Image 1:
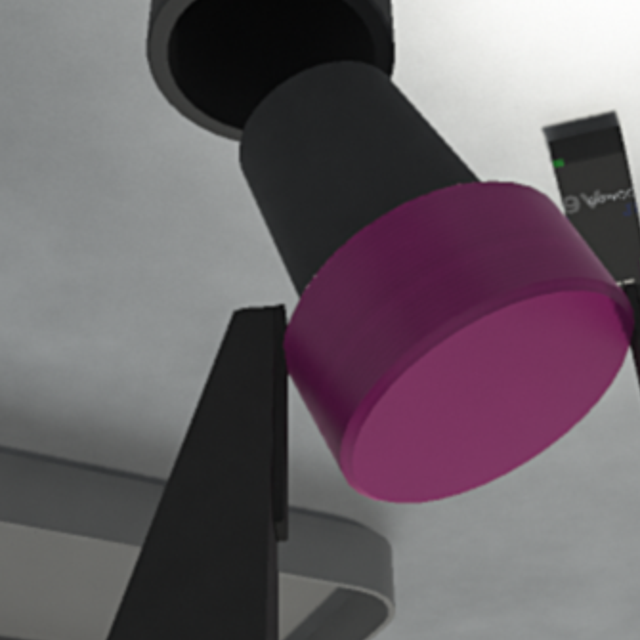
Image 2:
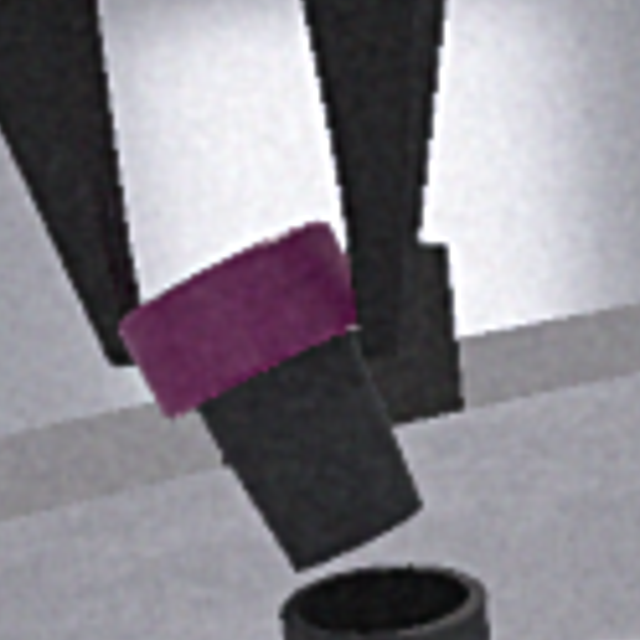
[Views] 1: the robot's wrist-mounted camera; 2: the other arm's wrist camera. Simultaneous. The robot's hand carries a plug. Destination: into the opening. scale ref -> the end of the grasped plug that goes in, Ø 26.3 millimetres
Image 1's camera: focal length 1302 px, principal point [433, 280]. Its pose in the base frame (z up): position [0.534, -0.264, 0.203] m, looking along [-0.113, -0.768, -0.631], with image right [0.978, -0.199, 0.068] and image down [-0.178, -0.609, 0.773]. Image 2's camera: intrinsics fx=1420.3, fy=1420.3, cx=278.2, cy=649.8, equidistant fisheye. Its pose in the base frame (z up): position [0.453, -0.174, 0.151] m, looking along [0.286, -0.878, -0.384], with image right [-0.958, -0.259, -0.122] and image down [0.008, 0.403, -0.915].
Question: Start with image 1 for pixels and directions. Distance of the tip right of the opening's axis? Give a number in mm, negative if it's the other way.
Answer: 6.2

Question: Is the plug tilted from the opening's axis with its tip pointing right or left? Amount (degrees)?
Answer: 23.5° left

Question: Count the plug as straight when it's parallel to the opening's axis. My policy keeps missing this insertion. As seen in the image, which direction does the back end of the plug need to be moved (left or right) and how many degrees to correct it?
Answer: Left, 23.5 degrees

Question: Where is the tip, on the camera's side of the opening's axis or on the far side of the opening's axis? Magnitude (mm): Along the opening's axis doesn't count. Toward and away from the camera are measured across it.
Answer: 5.5 mm to the far side

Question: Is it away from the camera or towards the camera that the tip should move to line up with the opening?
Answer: Towards

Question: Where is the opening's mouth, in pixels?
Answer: [272, 60]

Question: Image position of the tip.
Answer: [320, 132]

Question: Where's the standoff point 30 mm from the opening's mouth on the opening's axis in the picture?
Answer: [269, 234]

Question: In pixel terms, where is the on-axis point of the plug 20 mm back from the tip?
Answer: [388, 237]

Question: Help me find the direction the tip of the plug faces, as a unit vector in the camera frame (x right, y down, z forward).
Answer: [-0.46, -0.70, 0.55]

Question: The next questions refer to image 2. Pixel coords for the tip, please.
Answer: [359, 538]

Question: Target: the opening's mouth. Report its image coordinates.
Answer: [382, 599]

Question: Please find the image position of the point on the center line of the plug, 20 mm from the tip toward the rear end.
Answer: [300, 424]

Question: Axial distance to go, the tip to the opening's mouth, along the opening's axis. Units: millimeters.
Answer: 7.6 mm

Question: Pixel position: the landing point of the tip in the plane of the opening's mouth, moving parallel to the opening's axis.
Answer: [364, 583]

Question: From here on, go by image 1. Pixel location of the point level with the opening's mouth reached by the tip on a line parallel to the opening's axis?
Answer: [319, 92]

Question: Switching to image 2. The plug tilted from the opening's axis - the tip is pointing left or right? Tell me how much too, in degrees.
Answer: 20.7° right

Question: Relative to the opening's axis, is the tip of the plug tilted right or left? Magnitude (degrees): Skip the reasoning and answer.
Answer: 20.7° right
